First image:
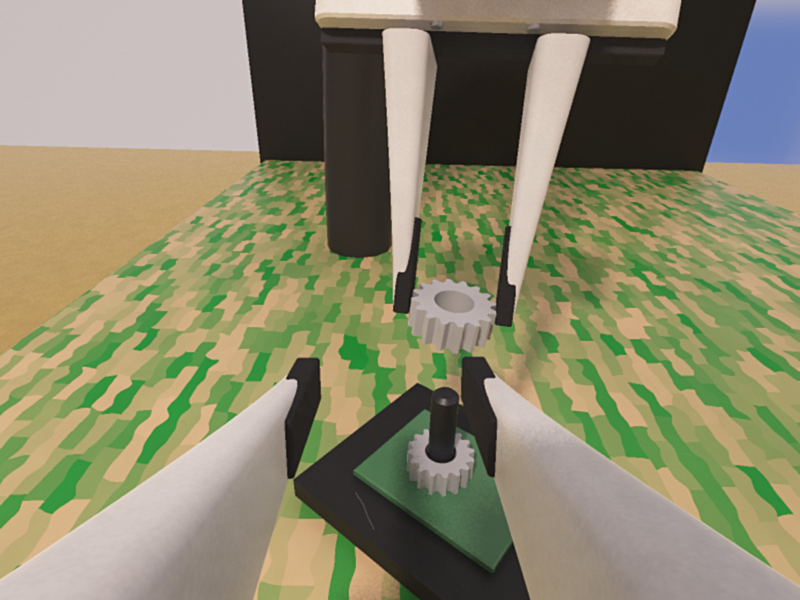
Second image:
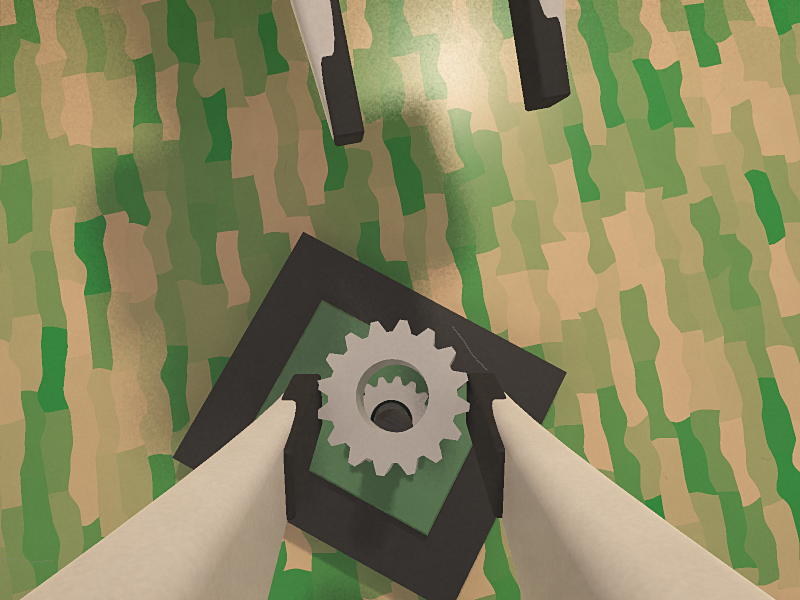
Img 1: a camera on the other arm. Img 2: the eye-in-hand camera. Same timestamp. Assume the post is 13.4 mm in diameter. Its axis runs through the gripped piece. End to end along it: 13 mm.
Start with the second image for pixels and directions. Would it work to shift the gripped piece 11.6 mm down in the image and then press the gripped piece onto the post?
No. Swing the gripped piece's back end 6° right and 4° down in the image, pivoting on its leading end. Then make that move, and slide it straight on.
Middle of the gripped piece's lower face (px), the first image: (449, 326)
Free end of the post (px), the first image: (445, 392)
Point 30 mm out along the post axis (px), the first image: (450, 339)
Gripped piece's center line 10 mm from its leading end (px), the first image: (453, 306)
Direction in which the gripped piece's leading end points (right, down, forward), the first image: [-0.10, 0.84, 0.54]
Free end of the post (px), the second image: (393, 430)
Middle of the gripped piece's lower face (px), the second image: (396, 398)
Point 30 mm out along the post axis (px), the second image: (394, 440)
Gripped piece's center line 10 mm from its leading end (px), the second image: (393, 396)
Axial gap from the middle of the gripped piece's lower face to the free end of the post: 43.8 mm
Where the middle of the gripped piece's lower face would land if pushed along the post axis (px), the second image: (393, 393)
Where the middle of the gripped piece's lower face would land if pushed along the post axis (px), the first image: (442, 408)
